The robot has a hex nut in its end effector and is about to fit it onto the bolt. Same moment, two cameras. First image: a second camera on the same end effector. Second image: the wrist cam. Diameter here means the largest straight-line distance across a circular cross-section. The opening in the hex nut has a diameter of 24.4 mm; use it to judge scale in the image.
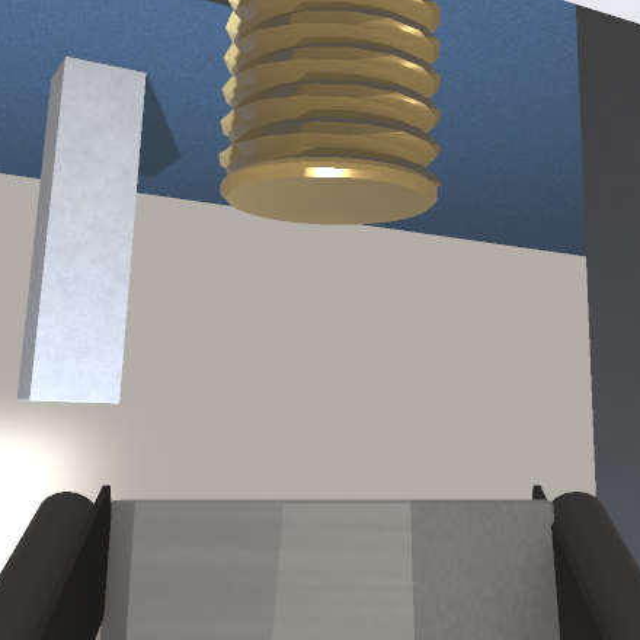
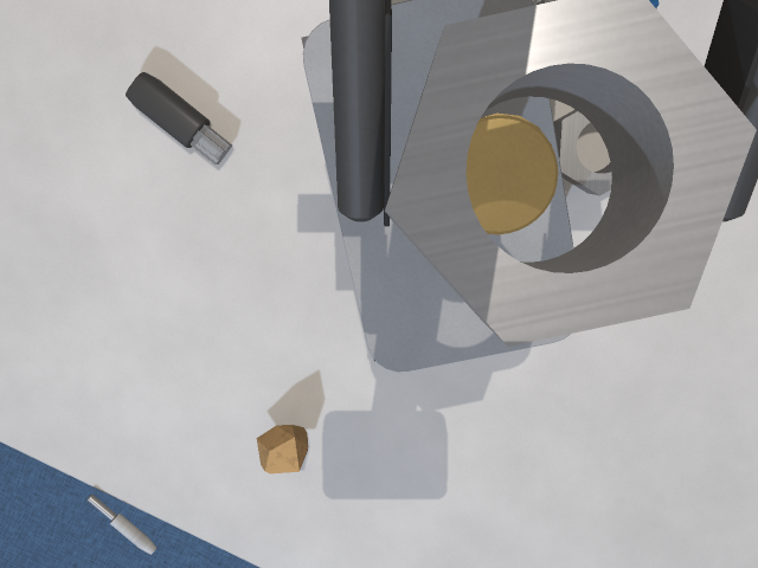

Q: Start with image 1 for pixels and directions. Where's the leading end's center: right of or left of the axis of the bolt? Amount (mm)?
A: 0.0 mm
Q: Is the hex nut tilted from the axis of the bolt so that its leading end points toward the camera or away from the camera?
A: Away
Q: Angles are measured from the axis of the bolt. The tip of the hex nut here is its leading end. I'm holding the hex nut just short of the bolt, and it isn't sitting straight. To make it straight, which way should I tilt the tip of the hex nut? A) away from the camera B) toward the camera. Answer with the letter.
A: B
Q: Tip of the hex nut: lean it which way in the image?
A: Right
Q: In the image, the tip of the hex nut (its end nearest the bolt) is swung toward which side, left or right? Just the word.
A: left
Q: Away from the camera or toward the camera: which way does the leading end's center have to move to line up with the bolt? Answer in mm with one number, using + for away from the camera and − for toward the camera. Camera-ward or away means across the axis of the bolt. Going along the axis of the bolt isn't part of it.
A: 0.2
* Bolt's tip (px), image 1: [328, 203]
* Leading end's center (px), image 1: [320, 500]
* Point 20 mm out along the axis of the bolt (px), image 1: [323, 395]
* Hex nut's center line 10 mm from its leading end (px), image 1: [320, 611]
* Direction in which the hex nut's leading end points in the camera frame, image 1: [0.00, -0.95, 0.32]
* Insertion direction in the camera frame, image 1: [0.03, -0.97, 0.23]
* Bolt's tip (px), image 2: [499, 175]
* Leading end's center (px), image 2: [529, 180]
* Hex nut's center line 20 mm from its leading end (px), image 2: [568, 170]
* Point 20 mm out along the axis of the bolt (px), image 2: [517, 179]
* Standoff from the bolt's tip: 30.1 mm
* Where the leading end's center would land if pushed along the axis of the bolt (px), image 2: [499, 175]
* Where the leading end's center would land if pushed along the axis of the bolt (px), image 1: [328, 203]
